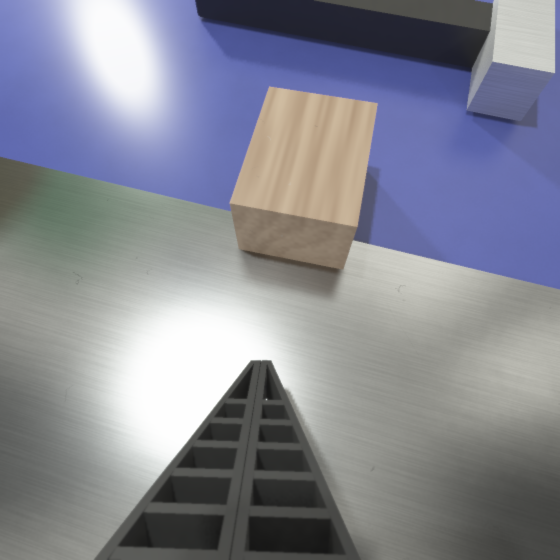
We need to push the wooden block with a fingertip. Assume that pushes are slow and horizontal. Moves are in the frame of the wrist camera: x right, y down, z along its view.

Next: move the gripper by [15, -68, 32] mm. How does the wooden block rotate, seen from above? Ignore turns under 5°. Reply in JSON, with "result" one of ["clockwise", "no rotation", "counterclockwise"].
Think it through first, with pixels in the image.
The push goes from [261, 376] to [302, 190].
In the image, it goes mostly up.
The center of mass is at [306, 178]. Projected to the push's height, it's at [307, 170].
The push's line passes through the center of mass.
Pushing up, through the center of mass, slides it with almost no turn.
Answer: {"result": "no rotation"}
